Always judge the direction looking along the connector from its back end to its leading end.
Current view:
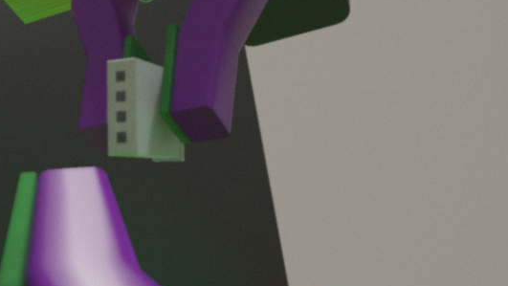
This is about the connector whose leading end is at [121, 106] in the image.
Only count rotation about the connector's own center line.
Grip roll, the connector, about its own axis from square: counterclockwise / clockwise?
Counterclockwise
